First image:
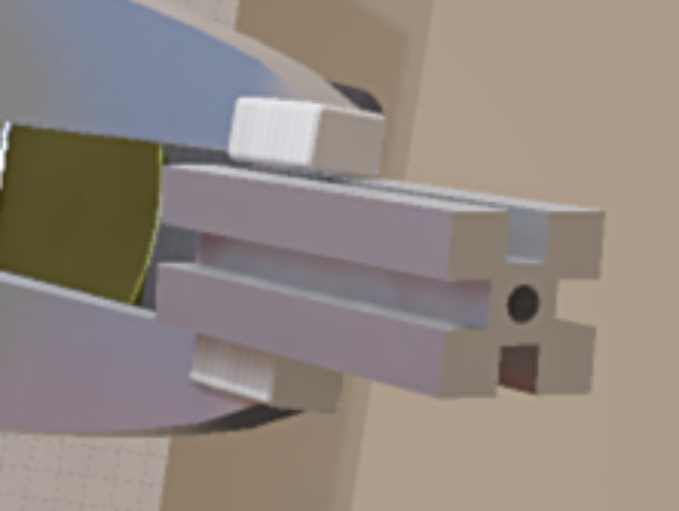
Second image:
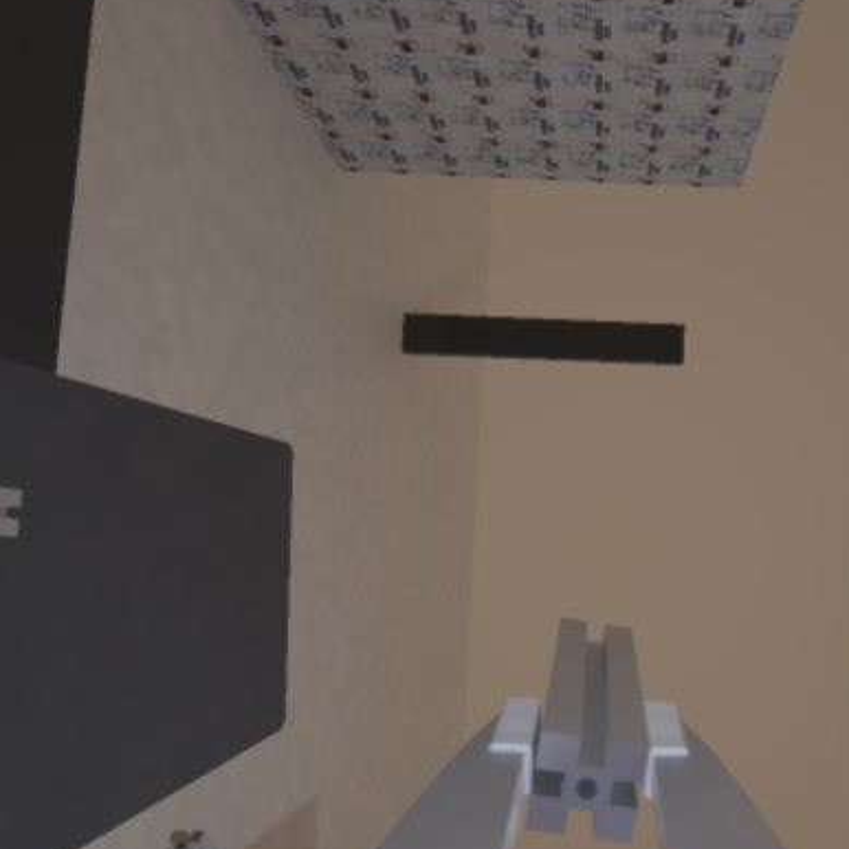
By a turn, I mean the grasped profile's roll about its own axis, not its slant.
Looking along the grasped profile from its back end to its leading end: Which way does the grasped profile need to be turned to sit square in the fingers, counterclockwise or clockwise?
counterclockwise
